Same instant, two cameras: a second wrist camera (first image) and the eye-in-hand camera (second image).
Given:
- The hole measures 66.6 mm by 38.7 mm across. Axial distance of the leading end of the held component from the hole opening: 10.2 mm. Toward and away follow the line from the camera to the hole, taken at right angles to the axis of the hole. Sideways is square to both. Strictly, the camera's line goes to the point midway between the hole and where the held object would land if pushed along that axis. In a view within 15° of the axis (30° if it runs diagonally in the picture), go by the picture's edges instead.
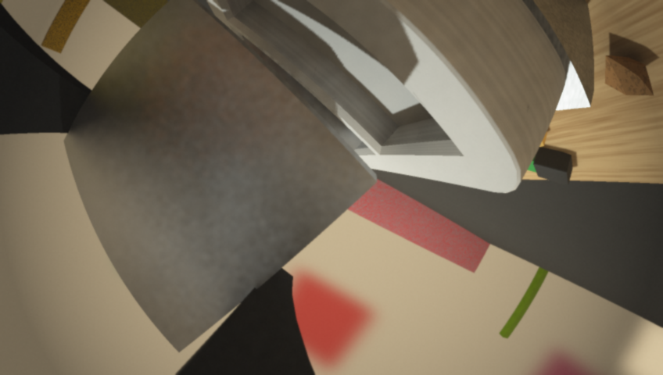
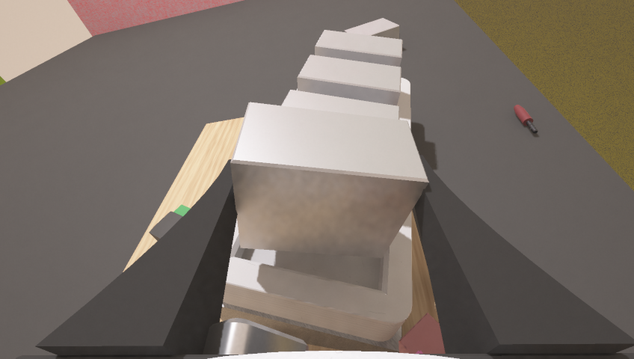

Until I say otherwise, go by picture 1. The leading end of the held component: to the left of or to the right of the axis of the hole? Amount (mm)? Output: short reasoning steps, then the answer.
Leading end at (272, 84), hole at (300, 52)
Gap along the axis ≈ 10.2 mm
Pushed straight in, it lands at (304, 53)
Its miss has a component of 3.9 px right
Scale that way ≈ 4.22 px/mm
Offset = 3.9 / 4.22 = 0.9 mm
=> 0.9 mm right
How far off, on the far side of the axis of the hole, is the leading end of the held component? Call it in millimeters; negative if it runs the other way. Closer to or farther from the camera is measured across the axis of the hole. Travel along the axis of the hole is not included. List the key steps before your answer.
Picture 1: leading end at (272, 84), hole at (300, 52)
Picture 2: leading end at (313, 222), hole at (315, 234)
Let g be the gap along the axis, d the offset away from picture 1's camera, and s the offset to the right in picture 1
s ≈ 0.9 mm
In picture 1 it looks 9.4 mm out along the axis: 0.95 g + 0.31 d = 9.4
In picture 2 it looks 5.0 mm out along the axis: 0.54 g + 0.75 d + 0.37 s = 5.0
Solving: g = 10.3 mm, d = -1.2 mm
=> -1.2
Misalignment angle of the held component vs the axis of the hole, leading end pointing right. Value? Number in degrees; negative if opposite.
5
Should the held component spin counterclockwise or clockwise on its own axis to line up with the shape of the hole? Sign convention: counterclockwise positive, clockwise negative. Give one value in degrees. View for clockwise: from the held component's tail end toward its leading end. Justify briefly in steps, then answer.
Across its leading end, its midline runs from (211, 25) to (363, 180)
Matched to the hole, that would run from (203, 13) to (358, 179)
So it's rolled about 12° counterclockwise
=> -12
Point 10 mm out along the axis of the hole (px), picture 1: (269, 81)
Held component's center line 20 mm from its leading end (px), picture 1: (207, 146)
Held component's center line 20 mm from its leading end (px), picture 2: (319, 194)
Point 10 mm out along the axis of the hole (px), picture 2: (316, 222)
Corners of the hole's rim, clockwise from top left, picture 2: (263, 191), (387, 216), (382, 288), (233, 254)
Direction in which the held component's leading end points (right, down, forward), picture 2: [-0.13, 0.68, 0.73]
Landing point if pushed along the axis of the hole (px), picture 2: (312, 235)
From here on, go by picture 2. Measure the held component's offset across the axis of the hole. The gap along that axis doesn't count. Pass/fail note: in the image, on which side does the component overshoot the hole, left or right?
Left
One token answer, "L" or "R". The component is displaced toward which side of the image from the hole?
L
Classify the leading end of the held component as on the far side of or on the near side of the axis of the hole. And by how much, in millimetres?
0.6 mm to the near side
